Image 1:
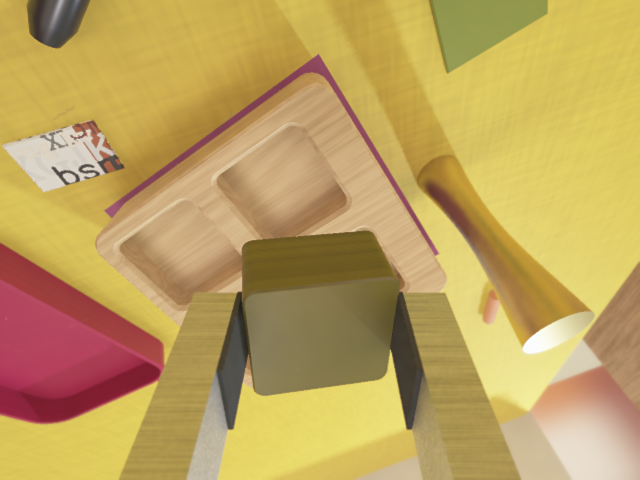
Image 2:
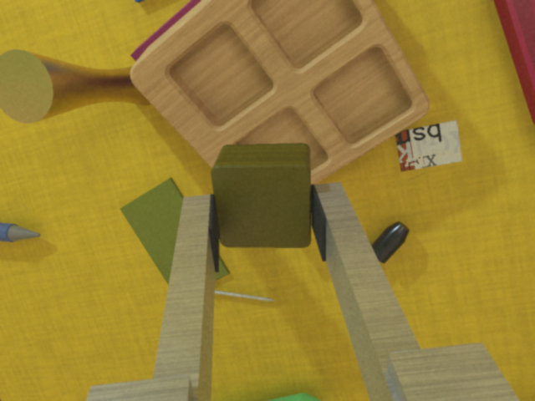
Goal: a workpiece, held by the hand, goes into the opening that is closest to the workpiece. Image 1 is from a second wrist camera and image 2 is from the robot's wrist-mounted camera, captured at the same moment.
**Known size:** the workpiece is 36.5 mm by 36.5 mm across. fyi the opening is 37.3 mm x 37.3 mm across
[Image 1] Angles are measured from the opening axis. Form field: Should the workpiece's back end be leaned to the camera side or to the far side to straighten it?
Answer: The back end should be leaned 5° to the camera side.
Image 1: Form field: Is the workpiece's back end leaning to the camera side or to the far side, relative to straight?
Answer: The back end leans 5° to the far side.
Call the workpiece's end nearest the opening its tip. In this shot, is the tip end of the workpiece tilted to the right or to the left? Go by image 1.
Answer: It's tilted to the left.
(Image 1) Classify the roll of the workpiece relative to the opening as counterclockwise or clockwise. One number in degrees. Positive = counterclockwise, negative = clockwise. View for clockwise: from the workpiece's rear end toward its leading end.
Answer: -33
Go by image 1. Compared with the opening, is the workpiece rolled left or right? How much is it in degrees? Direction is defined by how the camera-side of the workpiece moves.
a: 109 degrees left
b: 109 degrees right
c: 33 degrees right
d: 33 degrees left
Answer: c
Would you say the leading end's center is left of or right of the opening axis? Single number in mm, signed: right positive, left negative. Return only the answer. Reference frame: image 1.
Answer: 7.3
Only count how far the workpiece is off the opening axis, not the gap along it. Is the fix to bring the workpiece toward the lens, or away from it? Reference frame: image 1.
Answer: Toward the lens, 10.7 mm.
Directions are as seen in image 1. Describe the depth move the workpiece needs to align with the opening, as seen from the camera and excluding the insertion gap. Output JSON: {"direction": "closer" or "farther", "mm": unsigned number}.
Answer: {"direction": "closer", "mm": 10.7}
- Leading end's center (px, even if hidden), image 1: (310, 287)
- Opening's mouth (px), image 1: (283, 193)
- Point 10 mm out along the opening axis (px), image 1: (283, 203)
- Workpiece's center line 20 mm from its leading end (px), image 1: (322, 338)
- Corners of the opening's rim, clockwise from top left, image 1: (211, 181), (295, 122), (351, 203), (272, 253)
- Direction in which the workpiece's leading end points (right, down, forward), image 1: [-0.17, -0.54, 0.82]
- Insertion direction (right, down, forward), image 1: [-0.08, -0.48, 0.87]
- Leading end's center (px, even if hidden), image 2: (267, 183)
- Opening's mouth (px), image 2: (281, 153)
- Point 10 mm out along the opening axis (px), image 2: (282, 163)
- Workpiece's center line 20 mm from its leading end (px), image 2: (262, 207)
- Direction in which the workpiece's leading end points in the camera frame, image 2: [0.09, -0.49, 0.87]
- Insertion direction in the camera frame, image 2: [-0.01, -0.56, 0.83]
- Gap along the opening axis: 46.3 mm
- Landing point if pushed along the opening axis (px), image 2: (266, 136)
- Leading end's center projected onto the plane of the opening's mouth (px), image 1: (303, 218)
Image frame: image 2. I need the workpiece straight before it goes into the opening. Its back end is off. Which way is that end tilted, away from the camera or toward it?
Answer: Toward the camera.
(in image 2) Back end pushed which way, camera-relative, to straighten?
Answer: Away from the camera.
